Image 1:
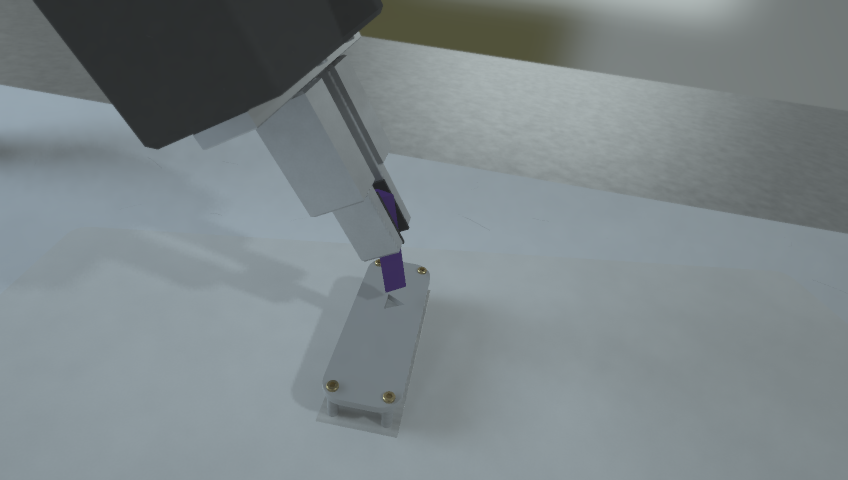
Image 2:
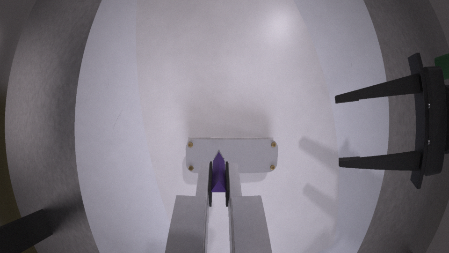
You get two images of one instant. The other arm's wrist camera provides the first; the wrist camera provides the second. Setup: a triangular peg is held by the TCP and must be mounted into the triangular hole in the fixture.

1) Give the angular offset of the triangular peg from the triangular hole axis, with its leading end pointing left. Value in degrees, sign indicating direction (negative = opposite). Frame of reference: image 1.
-11

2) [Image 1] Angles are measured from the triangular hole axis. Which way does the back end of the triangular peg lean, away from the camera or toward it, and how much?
Away from the camera, 2 degrees.

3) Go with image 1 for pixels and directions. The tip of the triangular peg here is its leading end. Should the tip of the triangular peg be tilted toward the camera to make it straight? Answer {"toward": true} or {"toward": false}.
{"toward": false}

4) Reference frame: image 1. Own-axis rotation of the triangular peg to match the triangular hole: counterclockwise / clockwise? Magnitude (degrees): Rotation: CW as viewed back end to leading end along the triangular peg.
0°
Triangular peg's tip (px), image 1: (394, 286)
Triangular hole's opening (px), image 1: (392, 302)
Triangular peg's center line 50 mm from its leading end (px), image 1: (380, 201)
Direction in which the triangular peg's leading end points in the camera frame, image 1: [0.08, 0.82, 0.56]
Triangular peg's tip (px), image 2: (218, 157)
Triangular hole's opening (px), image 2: (218, 155)
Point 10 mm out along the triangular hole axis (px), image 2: (218, 157)
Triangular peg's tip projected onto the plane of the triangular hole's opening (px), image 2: (218, 155)
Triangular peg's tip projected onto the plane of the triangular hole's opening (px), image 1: (392, 302)
